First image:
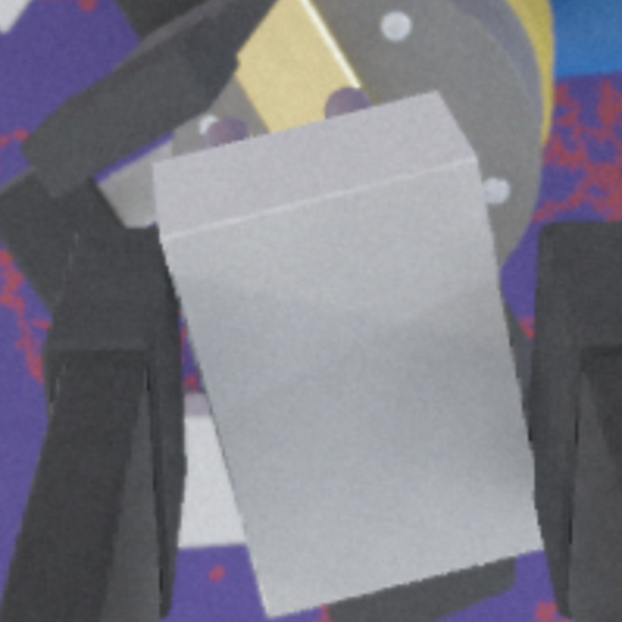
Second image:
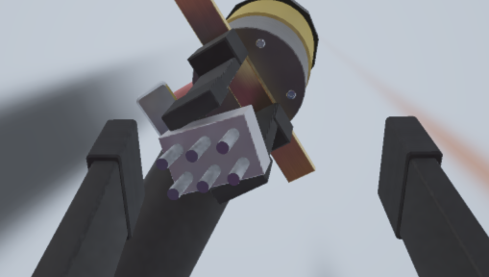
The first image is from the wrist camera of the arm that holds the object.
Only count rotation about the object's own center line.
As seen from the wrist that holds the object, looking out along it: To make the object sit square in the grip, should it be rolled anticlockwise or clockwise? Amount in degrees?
Clockwise, 12 deg

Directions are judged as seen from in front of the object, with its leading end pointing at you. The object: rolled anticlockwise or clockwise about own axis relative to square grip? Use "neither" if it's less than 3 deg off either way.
Clockwise

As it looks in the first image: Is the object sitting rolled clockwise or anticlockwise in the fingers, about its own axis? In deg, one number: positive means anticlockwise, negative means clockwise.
12

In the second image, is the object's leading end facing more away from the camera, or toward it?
Toward
